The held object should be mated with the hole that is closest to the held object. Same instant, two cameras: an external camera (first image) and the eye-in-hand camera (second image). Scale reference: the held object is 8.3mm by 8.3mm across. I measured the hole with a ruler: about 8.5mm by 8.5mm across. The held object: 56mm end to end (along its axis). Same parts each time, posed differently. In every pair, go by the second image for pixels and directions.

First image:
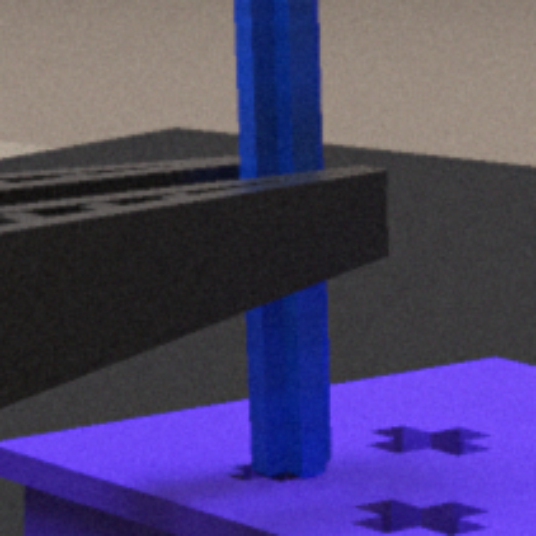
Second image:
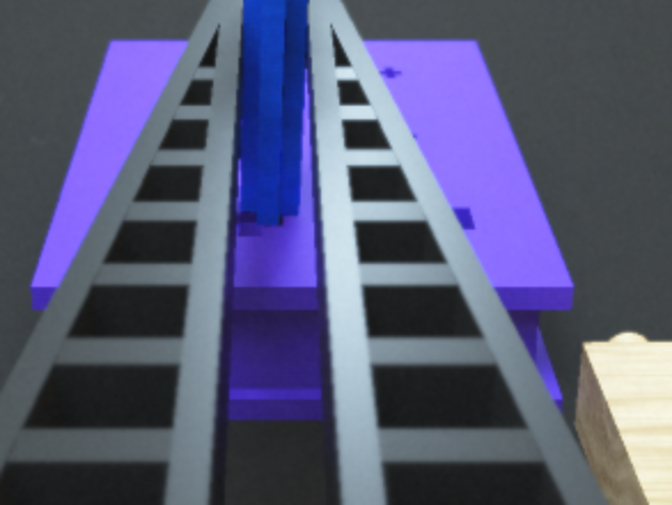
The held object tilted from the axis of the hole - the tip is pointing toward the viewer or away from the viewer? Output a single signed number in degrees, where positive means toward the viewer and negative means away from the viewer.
-5.5
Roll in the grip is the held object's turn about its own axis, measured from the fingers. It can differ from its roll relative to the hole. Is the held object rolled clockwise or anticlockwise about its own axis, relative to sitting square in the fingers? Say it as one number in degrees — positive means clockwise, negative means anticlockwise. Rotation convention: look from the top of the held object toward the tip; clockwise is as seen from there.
+6.0
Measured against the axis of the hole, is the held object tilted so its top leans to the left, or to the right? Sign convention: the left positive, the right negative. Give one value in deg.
-1.5
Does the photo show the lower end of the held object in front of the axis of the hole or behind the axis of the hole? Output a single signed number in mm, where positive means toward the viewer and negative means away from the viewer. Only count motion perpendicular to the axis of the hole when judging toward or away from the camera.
-1
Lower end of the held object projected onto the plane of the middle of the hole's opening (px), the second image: [270, 213]

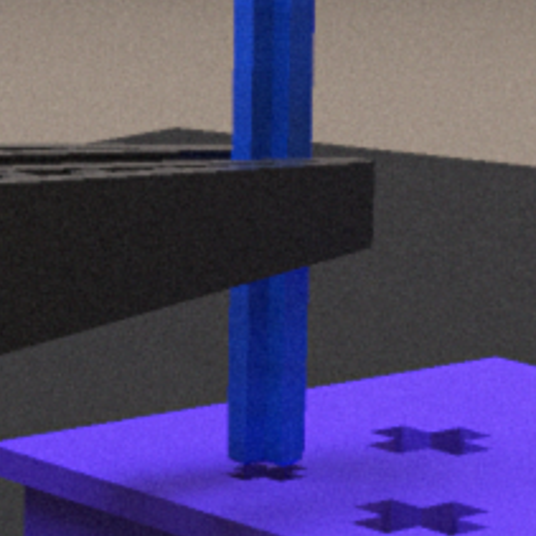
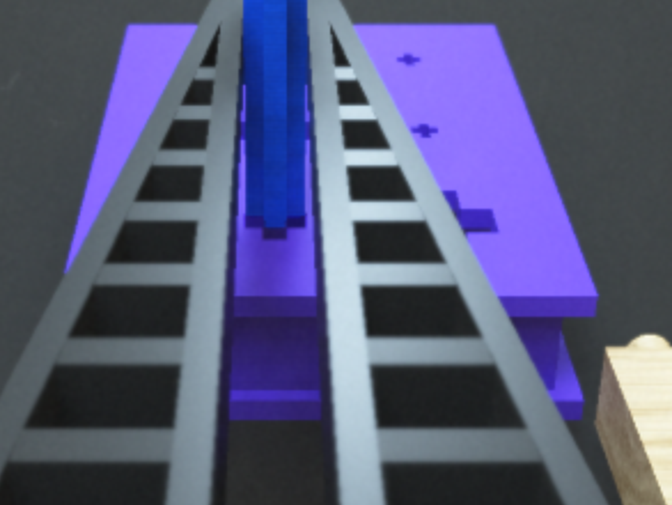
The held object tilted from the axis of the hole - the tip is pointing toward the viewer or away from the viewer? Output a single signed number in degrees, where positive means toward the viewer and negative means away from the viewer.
0.0
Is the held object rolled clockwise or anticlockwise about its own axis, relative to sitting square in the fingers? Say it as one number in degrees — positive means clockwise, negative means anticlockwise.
0.0
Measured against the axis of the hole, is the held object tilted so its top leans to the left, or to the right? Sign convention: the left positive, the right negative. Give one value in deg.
0.0
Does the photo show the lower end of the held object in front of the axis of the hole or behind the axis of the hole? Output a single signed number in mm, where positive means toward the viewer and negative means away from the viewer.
0
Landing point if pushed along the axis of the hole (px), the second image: [275, 220]

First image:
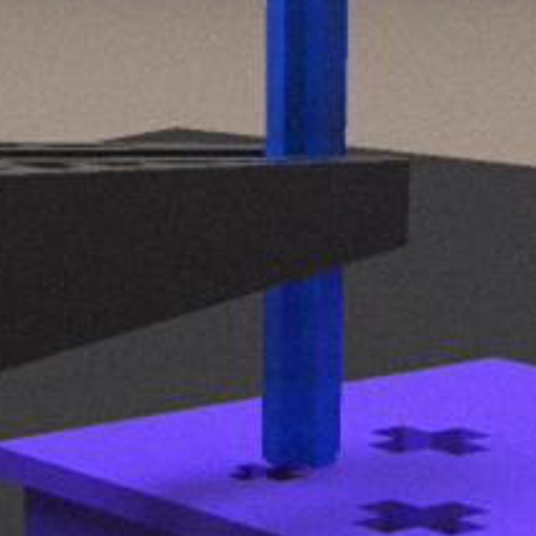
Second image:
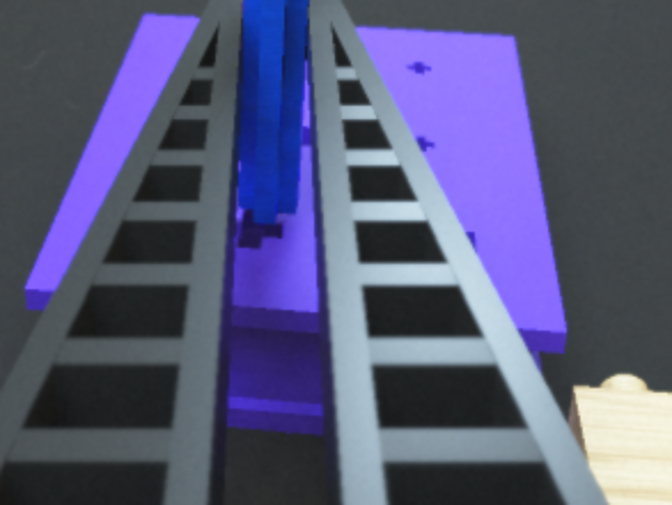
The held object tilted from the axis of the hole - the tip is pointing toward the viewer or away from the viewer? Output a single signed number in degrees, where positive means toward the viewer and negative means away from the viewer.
-2.1
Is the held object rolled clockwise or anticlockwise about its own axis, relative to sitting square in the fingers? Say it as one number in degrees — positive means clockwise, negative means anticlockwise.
+8.1
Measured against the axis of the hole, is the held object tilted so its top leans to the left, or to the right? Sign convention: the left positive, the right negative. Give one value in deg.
-1.3
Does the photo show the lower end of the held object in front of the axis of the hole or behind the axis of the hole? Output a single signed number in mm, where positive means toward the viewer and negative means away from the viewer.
-3
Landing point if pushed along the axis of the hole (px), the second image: [268, 214]

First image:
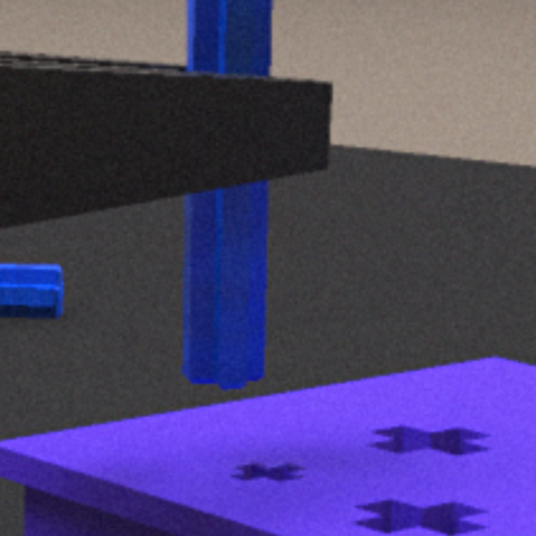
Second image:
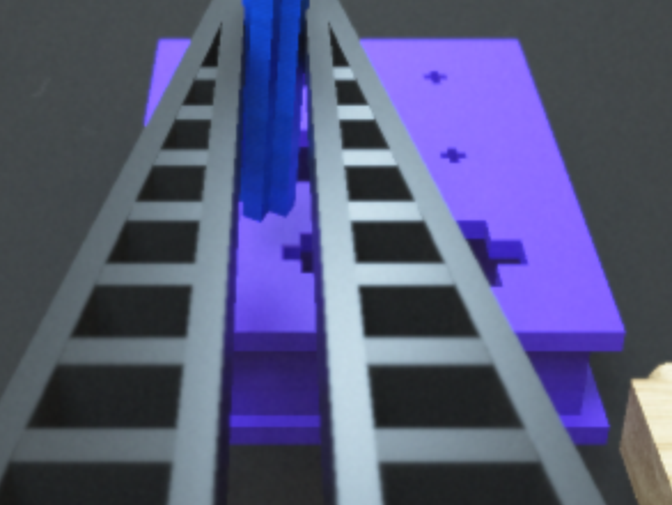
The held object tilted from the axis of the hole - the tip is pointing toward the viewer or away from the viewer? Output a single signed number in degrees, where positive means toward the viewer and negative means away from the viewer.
-2.1
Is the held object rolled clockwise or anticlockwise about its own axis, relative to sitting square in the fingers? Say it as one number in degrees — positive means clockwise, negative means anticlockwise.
+25.3
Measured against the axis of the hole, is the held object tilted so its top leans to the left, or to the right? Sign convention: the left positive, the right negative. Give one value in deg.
-2.8
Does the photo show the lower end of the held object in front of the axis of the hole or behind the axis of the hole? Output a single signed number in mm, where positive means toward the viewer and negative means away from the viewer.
0
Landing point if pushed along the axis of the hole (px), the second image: [264, 253]

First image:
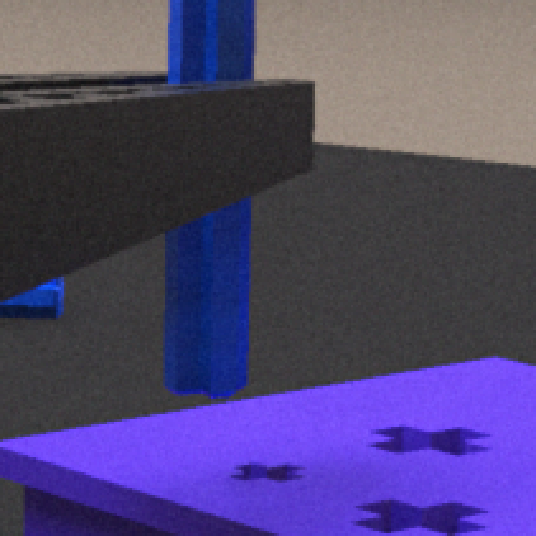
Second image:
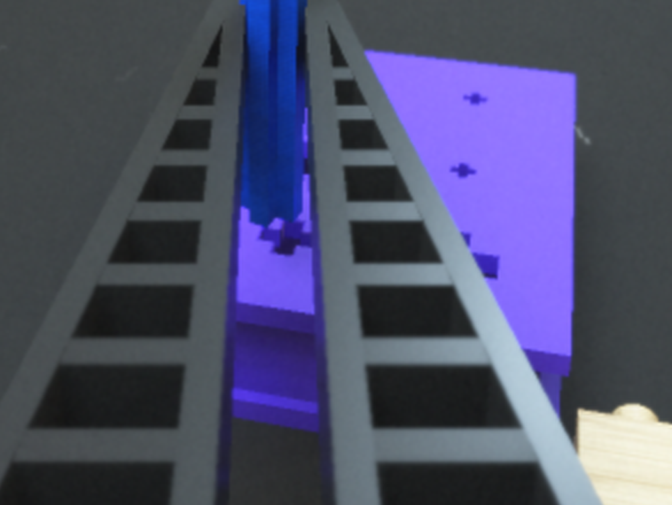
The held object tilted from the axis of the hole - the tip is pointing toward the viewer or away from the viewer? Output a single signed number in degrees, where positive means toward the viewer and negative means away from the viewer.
-0.2
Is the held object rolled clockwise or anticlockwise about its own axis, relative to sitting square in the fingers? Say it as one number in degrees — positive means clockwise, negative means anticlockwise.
+26.4
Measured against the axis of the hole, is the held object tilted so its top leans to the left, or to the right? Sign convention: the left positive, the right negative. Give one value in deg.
-0.4
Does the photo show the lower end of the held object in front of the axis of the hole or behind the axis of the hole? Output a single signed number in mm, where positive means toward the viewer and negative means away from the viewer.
+8
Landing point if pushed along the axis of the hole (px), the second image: [271, 268]

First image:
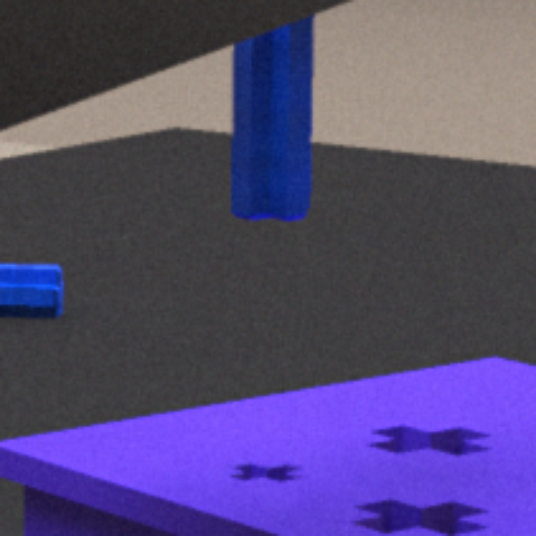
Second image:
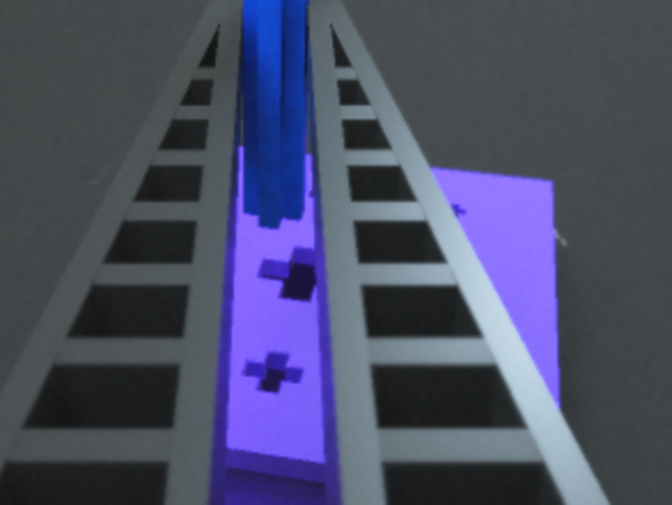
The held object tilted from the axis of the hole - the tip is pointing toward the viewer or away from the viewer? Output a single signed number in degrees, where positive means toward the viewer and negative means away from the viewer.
-0.3
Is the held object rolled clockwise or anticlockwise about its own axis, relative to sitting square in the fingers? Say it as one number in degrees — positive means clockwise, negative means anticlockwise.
+11.5
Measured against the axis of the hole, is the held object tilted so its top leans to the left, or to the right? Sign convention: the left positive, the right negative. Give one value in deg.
-0.1
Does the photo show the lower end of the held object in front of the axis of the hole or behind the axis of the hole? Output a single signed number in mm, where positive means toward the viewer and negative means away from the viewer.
0
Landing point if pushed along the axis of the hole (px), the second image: [273, 371]
